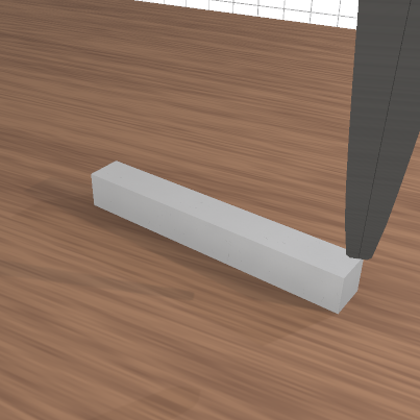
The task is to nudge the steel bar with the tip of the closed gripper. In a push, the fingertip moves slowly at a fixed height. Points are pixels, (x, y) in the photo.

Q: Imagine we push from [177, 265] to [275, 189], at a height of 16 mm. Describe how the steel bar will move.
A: It slides, and turns counterclockwise by about 40° (seen from above).
